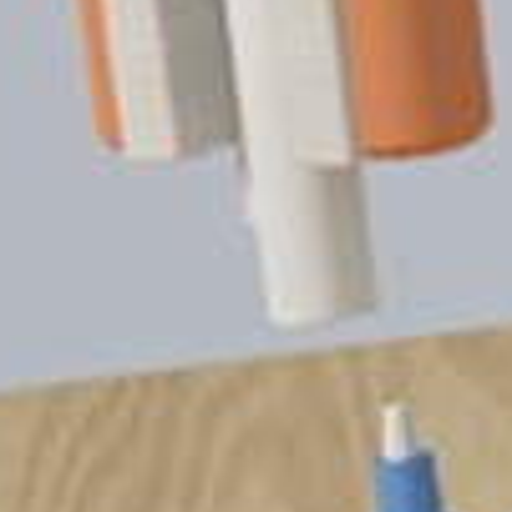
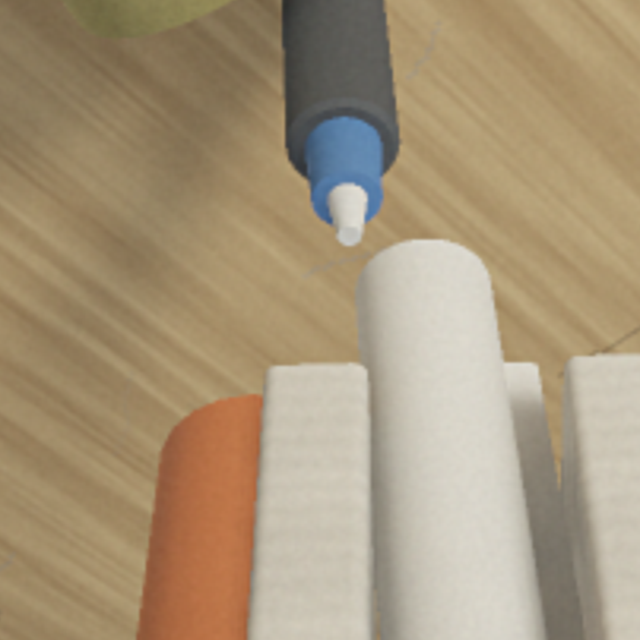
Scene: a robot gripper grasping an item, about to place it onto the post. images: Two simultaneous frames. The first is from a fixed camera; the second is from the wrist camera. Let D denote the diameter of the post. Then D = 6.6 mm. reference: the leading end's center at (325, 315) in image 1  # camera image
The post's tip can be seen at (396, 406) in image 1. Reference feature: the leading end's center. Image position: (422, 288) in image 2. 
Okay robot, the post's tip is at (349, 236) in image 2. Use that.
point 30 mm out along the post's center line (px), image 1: (354, 105)
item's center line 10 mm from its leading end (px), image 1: (312, 215)
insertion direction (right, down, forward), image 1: [0.09, 0.98, 0.19]
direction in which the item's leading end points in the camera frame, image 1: [0.09, 0.98, 0.19]
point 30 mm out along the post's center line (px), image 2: (369, 508)
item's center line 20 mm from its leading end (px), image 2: (444, 479)
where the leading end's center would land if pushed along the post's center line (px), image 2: (413, 211)
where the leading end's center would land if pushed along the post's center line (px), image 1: (339, 411)
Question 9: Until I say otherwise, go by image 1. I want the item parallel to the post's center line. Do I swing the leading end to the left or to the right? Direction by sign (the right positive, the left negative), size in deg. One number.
0.3
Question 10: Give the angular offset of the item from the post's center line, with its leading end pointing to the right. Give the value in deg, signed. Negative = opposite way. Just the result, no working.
-0.3
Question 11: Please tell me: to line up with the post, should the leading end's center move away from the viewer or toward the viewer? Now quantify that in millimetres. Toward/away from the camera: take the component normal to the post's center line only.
1.6 mm toward
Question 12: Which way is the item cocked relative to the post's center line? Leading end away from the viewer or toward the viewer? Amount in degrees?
0.4° toward
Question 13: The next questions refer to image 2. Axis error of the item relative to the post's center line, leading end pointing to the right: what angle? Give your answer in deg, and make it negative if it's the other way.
0.0
